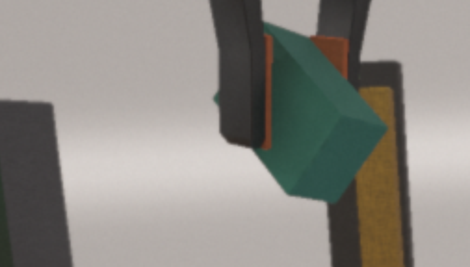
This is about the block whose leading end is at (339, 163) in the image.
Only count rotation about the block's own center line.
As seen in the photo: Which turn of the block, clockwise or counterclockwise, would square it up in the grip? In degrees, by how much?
15° counterclockwise
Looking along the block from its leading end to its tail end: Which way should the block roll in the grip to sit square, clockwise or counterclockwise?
Counterclockwise
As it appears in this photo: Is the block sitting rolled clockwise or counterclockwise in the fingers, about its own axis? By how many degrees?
15° clockwise
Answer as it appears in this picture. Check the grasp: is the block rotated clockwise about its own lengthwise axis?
Yes
